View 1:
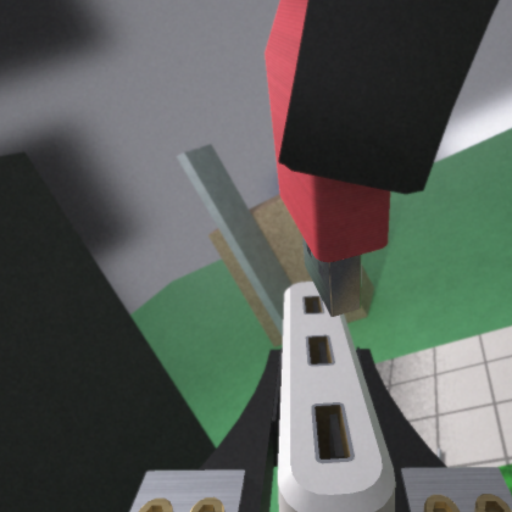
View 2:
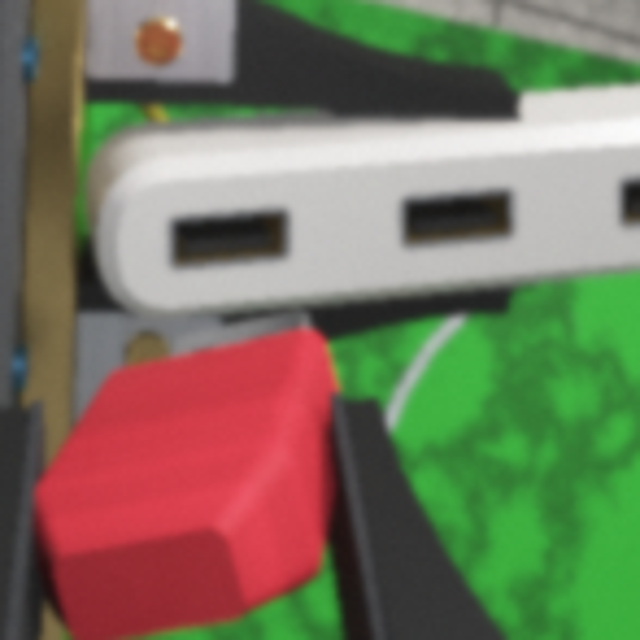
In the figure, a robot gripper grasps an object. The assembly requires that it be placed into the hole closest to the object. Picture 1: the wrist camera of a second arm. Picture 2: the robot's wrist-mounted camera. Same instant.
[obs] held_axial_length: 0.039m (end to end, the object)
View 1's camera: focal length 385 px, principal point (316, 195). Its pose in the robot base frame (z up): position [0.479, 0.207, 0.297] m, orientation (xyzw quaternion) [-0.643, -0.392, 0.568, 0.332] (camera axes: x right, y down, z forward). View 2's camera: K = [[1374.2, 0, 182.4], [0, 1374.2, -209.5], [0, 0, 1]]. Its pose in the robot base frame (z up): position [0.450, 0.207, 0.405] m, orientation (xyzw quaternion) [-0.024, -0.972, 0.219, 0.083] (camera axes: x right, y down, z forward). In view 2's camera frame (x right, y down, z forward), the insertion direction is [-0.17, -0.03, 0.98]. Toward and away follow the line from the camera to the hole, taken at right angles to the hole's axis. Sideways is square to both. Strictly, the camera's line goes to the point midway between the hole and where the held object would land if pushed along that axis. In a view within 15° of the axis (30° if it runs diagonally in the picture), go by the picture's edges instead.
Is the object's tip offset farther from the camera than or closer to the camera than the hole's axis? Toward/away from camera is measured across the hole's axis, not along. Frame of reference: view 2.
Closer
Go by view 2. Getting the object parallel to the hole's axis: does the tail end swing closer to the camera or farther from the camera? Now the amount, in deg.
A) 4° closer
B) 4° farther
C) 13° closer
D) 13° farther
D
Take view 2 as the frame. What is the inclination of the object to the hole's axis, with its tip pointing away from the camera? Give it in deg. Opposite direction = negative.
13
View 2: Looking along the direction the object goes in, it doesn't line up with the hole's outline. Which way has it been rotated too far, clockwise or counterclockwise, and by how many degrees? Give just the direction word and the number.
counterclockwise 15
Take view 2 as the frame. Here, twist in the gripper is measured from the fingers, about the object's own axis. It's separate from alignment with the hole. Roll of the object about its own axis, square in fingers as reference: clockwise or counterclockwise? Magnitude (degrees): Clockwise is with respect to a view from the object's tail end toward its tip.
15° counterclockwise
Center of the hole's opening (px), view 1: (331, 429)
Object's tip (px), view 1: (330, 286)
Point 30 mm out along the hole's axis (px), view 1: (328, 257)
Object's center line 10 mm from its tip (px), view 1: (328, 230)
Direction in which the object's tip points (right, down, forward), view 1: [0.05, 0.87, 0.49]
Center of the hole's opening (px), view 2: (229, 238)
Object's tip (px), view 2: (248, 347)
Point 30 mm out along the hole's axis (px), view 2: (301, 360)
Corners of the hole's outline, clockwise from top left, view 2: (173, 221), (284, 211), (285, 255), (174, 265)
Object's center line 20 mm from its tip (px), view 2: (205, 449)
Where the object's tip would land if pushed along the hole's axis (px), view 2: (193, 240)
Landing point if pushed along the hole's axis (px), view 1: (332, 448)
